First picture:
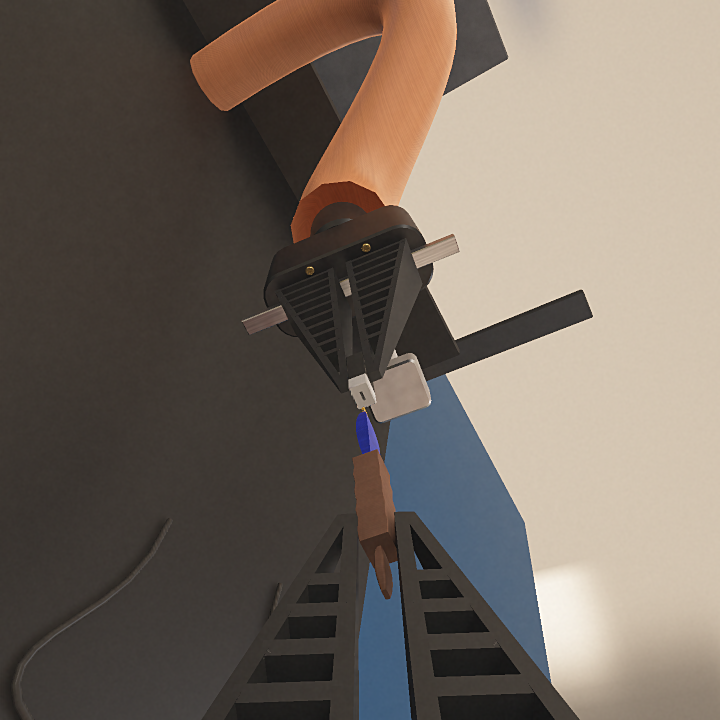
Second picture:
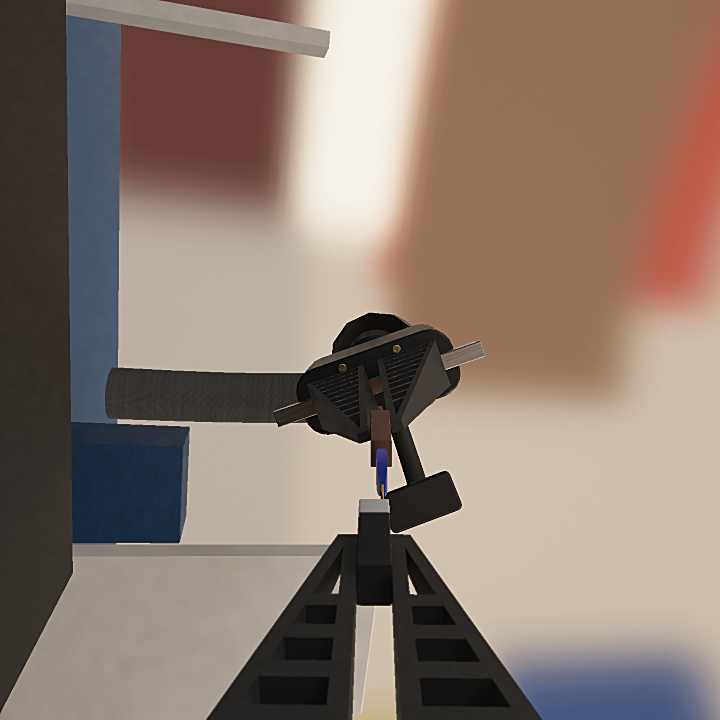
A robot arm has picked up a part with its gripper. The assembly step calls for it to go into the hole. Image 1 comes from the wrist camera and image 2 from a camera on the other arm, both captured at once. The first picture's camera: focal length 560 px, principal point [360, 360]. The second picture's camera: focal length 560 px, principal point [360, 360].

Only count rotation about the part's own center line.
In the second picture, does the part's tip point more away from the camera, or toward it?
toward
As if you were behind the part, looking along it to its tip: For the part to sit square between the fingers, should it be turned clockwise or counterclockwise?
clockwise
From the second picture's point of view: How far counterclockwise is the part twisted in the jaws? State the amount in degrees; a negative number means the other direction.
-19
